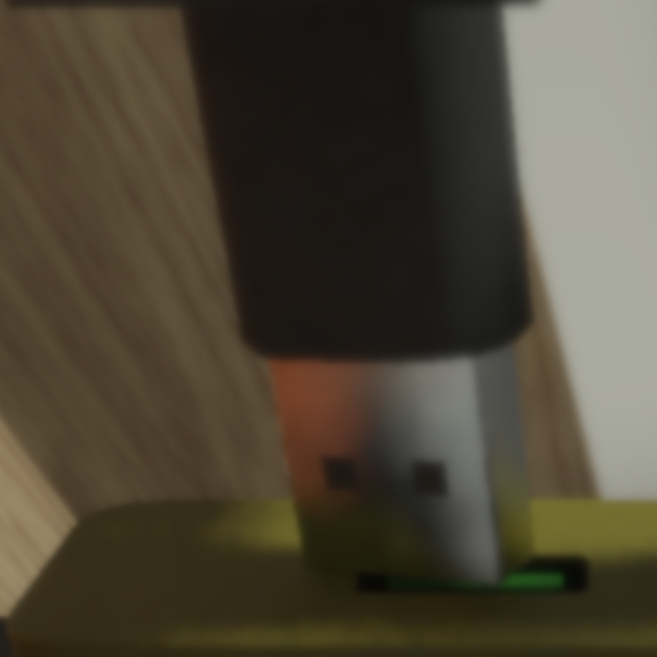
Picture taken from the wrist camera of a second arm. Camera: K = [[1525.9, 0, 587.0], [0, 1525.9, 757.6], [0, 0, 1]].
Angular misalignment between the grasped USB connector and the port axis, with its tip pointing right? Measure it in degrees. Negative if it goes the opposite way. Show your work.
Tip at x=420, y=563
20 mm back along its center line: x=364, y=172
If it were straight, that would be at x=395, y=174
The difference has a component of 31.7 px left
At about 21.16 px/mm, that's 31.7 / 21.16 = 1.5 mm
Its tail end leans asin(1.5 / 20) = 4° that way, so its tip points right
Answer: 4

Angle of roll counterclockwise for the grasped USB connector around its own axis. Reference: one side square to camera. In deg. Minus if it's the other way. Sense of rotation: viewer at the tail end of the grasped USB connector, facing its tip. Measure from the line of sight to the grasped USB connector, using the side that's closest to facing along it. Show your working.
Across its tip, its midline runs from x=324, y=556 to x=520, y=571
Square to the camera, that would run from x=308, y=578 to x=529, y=549
So it's rolled about 31° clockwise
Answer: -31

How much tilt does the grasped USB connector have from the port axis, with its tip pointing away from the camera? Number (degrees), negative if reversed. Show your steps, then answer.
If it were straight, the grasped USB connector would be seen about 66° from end-on
It's seen about 70° from end-on
Its tail end leans 70 - 66 = 4° farther from the camera, so its tip points closer to the camera
Answer: -4

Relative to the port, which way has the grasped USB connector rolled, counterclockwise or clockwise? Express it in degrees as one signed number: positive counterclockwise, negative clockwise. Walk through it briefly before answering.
Across its tip, its midline runs from x=324, y=556 to x=520, y=571
Matched to the port, that would run from x=310, y=572 to x=530, y=555
So it's rolled about 22° clockwise
Answer: -22

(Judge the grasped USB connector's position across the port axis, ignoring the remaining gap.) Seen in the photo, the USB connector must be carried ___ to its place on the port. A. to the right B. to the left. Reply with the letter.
A
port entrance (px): x=473, y=573
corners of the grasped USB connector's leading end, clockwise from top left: x=303, y=571, x=345, y=542, x=537, y=555, x=502, y=587
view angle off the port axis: 66°
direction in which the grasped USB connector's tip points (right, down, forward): [0.08, 0.88, 0.47]

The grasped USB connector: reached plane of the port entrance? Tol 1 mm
yes
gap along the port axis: 0.7 mm
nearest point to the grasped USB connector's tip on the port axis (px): x=473, y=561
